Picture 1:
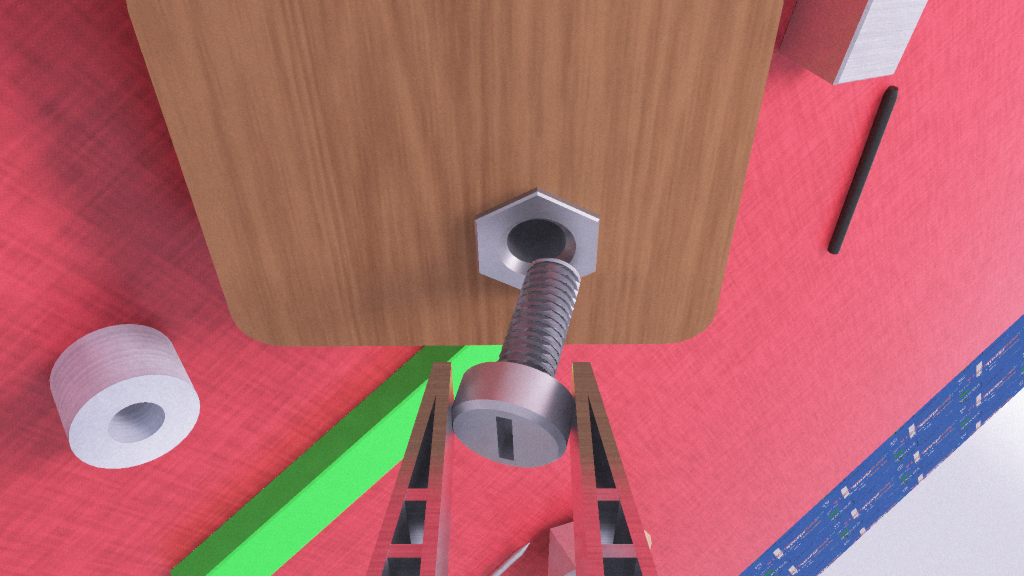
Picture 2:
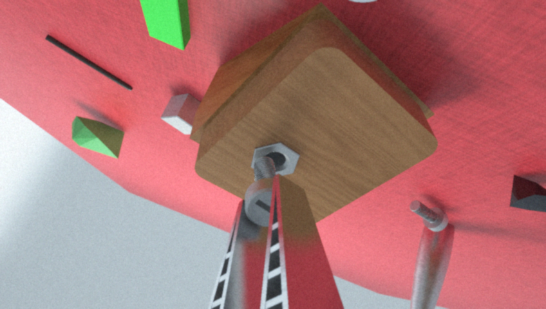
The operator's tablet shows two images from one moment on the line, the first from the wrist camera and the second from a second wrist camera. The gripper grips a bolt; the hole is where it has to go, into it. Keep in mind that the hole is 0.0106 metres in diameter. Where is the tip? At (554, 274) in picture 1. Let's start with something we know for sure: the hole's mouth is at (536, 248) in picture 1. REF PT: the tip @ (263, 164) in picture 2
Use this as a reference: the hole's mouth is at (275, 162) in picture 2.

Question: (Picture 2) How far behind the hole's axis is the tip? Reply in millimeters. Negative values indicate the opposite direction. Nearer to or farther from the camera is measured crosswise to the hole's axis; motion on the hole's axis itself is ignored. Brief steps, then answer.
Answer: Picture 2: tip at (263, 164), hole at (275, 162)
Picture 1: tip at (554, 274), hole at (536, 248)
Let g be the gap along the axis, d the offset away from picture 2's camera, and s the offset to the right in picture 2
s ≈ -5.3 mm
In picture 2 it looks 1.3 mm out along the axis: 0.72 g + 0.7 d + 0.02 s = 1.3
In picture 1 it looks 4.8 mm out along the axis: 0.67 g - 0.47 d - 0.57 s = 4.8
Solving: g = 2.4 mm, d = -0.4 mm
=> -0.4
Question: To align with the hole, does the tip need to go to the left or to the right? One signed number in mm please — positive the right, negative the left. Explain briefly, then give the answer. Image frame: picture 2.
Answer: Tip at (263, 164), hole at (275, 162)
Gap along the axis ≈ 2.4 mm
Pushed straight in, it lands at (264, 161)
Its miss has a component of 11.0 px to the left
Scale that way ≈ 2.09 px/mm
Offset = 11.0 / 2.09 = 5.3 mm
=> 5.3
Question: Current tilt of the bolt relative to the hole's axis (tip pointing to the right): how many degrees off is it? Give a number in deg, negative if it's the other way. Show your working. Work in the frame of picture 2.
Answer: Tip at (263, 164)
30 mm back along its center line: (268, 203)
If it were straight, that would be at (262, 217)
The difference has a component of 6.0 px to the right
At about 2.47 px/mm, that's 6.0 / 2.47 = 2.4 mm
Its rear end leans asin(2.4 / 30) = 5° that way, so its tip points to the left
=> -5
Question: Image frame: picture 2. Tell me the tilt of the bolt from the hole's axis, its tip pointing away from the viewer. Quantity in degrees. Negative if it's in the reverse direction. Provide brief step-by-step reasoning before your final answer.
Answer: Tip at (263, 164)
30 mm back along its center line: (268, 203)
If it were straight, that would be at (262, 217)
The difference has a component of 11.8 px toward the viewer
At about 1.48 px/mm, that's 11.8 / 1.48 = 8.0 mm
Its rear end leans asin(8.0 / 30) = 15° that way, so its tip points away from the viewer
=> 15
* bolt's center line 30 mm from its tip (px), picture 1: (511, 417)
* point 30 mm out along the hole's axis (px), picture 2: (275, 213)
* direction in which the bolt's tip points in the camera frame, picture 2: [-0.08, -0.49, 0.87]
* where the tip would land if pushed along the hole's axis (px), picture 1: (553, 265)
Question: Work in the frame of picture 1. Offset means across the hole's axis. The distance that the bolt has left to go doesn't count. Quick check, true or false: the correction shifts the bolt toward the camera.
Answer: True
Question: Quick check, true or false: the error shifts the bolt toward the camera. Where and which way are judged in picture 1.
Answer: False
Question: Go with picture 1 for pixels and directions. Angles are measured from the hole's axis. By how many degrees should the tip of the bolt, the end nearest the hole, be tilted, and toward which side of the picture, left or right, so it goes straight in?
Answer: 15° to the left
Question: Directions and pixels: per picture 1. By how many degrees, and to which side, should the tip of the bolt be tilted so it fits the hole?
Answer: 15° to the left
